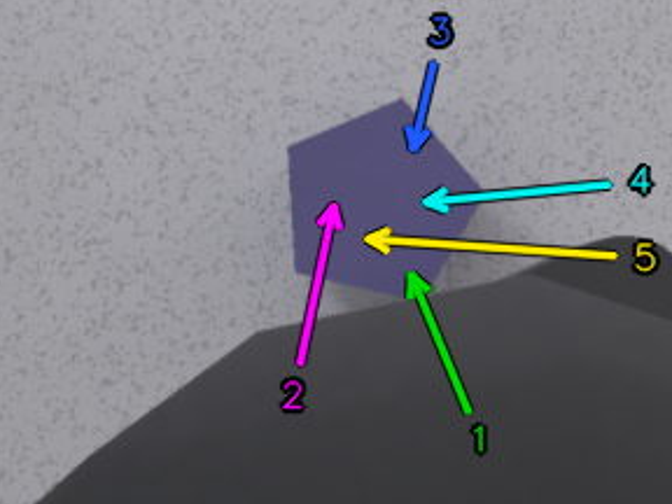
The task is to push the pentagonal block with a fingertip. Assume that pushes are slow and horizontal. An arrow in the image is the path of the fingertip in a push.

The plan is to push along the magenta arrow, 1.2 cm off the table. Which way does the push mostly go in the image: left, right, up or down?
up

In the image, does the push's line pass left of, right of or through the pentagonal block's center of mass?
Left of it

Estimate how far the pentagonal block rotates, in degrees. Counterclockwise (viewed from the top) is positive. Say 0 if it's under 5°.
-31
